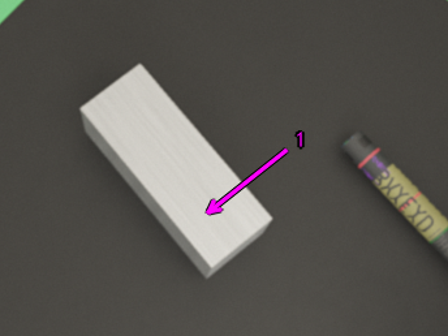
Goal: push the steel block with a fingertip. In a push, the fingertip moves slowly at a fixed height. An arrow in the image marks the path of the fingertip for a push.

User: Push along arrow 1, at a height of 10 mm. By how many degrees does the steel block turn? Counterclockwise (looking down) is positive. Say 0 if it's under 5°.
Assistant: -20

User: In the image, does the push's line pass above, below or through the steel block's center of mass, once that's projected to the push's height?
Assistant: Below it

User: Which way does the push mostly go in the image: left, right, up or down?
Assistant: left

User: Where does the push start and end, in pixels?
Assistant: From (285, 150) to (208, 211)
